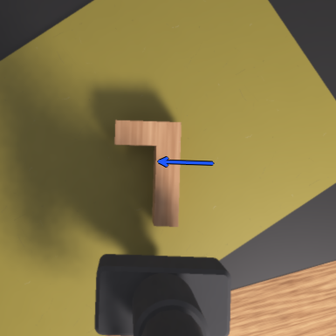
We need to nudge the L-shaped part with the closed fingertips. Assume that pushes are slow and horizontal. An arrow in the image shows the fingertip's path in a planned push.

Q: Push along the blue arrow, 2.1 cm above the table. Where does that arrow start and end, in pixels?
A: From (212, 163) to (159, 161)

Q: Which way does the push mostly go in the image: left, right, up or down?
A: left

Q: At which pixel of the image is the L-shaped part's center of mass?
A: (157, 161)

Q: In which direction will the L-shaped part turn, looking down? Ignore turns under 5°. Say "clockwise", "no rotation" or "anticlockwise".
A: no rotation
